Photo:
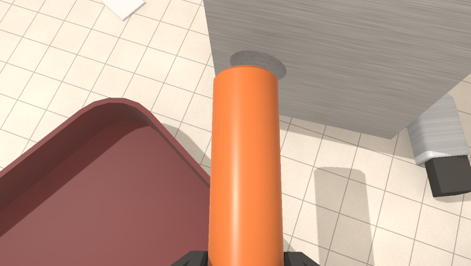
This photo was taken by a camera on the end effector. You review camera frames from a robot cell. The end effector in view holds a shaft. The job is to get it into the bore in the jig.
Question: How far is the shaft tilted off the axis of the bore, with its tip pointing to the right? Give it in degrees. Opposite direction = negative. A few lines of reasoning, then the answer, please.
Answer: Tip at (245, 78)
50 mm back along its center line: (245, 248)
If it were straight, that would be at (201, 242)
The difference has a component of 44.6 px to the right
At about 3.77 px/mm, that's 44.6 / 3.77 = 11.8 mm
Its rear end leans asin(11.8 / 50) = 14° that way, so its tip points to the left
So: -14
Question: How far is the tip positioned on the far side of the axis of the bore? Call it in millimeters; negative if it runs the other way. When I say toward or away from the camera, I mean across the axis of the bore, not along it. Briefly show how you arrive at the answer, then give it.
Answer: Tip at (245, 78), bore at (257, 67)
Gap along the axis ≈ 13.6 mm
Pushed straight in, it lands at (255, 40)
Its miss has a component of 24.6 px nearer to the camera
Scale that way ≈ 1.52 px/mm
Offset = 24.6 / 1.52 = 16.2 mm
So: -16.2
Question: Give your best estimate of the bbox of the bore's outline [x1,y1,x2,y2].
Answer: [229, 50, 286, 81]
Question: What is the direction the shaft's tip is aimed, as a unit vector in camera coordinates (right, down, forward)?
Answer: [0.01, -0.95, 0.32]
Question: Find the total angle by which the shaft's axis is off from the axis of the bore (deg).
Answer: 14°
